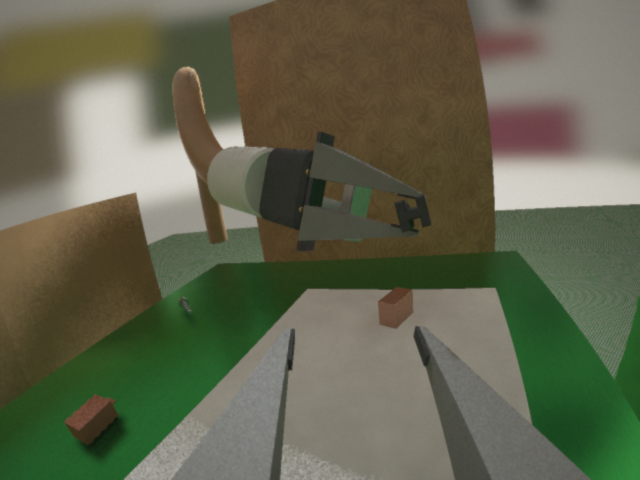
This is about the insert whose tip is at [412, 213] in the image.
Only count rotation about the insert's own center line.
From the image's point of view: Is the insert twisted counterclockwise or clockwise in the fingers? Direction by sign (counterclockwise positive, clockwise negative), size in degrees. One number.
27
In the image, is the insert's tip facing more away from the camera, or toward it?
toward
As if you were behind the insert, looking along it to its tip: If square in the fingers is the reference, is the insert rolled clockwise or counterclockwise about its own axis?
clockwise
